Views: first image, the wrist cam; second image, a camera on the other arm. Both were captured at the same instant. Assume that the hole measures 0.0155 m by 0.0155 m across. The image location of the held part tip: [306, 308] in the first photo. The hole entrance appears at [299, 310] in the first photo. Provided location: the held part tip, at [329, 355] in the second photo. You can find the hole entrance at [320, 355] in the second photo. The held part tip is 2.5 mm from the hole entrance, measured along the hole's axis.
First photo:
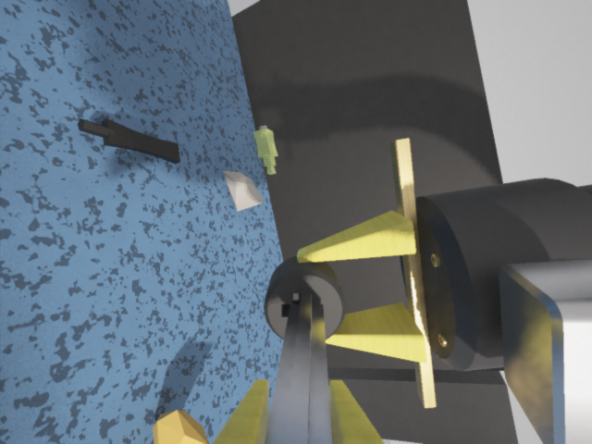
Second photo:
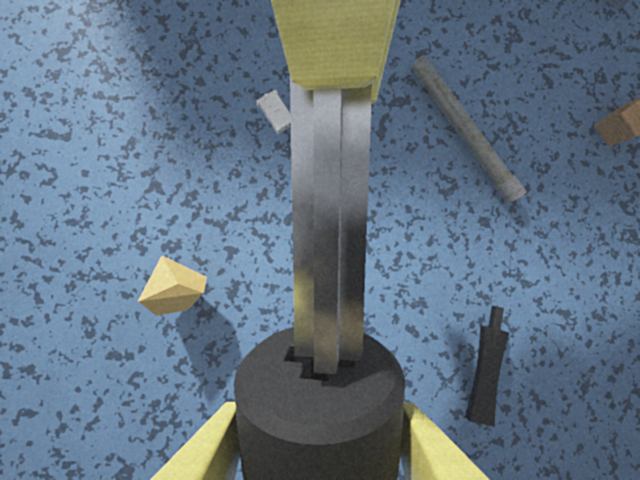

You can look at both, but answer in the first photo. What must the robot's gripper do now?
Tilt the held part's rear end 3.0 degrees to the right, pivoting on its leading end. Move the held part 3 mm to the left and 2 mm further from the camera. Then guide it straight in.
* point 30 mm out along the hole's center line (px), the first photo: [299, 354]
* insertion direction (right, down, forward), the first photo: [0.01, -0.17, 0.98]
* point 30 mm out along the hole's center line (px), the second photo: [319, 225]
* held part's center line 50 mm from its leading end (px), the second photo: [331, 103]
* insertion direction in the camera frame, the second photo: [0.01, 0.97, 0.25]
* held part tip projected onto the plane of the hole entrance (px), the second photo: [329, 365]
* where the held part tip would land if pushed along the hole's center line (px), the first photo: [306, 305]
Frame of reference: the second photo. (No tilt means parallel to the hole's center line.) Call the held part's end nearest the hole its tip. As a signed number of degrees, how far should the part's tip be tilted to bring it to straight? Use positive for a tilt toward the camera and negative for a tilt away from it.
-2.9°
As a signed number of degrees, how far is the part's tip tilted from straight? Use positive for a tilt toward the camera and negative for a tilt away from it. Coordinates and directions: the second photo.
+2.9°
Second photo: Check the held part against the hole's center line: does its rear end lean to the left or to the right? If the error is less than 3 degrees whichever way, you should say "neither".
neither
